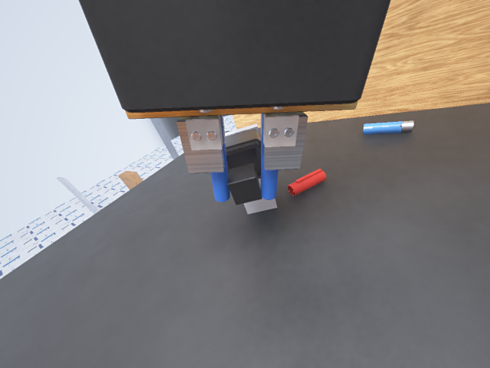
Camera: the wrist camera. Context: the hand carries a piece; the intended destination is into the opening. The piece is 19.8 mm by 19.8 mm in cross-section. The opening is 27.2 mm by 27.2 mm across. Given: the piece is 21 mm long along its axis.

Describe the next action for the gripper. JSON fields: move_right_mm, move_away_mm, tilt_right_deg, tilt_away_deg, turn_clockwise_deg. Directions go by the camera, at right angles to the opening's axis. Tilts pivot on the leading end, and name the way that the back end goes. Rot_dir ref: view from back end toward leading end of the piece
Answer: {"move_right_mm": 0.0, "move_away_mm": -0.1, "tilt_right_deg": 0, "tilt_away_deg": 0, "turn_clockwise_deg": 0}
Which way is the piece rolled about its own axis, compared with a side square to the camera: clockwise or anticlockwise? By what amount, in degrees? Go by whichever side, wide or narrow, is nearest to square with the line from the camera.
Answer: Anticlockwise, 14°
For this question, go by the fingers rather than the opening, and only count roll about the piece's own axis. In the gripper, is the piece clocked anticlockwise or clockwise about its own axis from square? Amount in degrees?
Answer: Anticlockwise, 14°
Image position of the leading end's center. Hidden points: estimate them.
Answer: (244, 176)
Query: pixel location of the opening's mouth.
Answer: (244, 165)
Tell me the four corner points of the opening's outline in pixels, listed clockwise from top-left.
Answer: (224, 156), (255, 147), (262, 174), (234, 182)
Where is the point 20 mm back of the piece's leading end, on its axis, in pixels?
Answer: (245, 191)
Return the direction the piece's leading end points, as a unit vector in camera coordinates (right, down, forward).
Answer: [-0.02, -0.56, 0.83]
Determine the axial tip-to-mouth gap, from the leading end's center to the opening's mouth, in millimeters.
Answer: 17.6 mm
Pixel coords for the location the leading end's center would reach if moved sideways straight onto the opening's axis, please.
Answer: (244, 176)
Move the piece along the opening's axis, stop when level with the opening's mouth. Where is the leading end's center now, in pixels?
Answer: (244, 166)
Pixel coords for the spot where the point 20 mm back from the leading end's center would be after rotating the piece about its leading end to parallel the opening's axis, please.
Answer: (245, 191)
